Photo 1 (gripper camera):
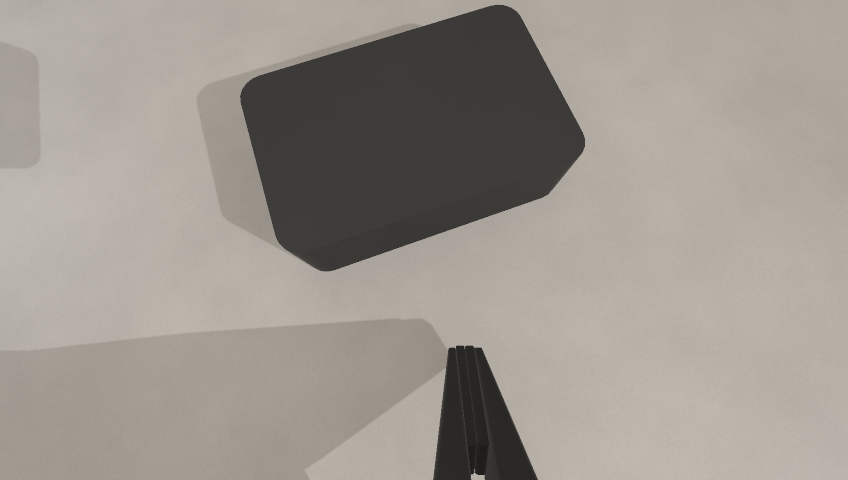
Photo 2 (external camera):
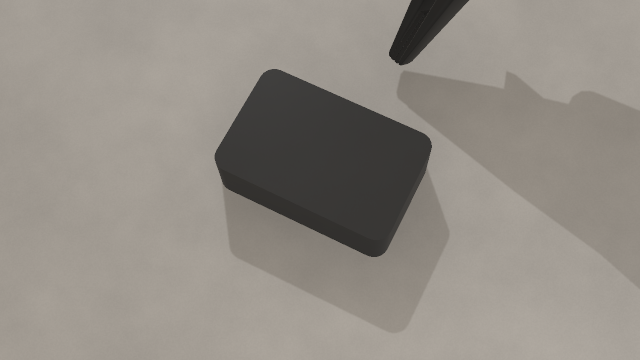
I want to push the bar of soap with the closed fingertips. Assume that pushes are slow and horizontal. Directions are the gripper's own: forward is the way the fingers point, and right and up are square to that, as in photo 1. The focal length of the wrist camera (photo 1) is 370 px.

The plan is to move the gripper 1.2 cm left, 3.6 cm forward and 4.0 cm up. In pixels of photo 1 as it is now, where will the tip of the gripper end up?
(420, 187)

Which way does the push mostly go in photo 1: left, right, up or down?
up

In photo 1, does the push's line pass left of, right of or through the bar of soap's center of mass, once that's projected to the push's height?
Through it

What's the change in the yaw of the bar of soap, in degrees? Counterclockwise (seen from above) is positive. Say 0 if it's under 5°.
0

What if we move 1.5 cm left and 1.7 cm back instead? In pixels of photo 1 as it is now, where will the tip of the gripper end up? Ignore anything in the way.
(407, 409)
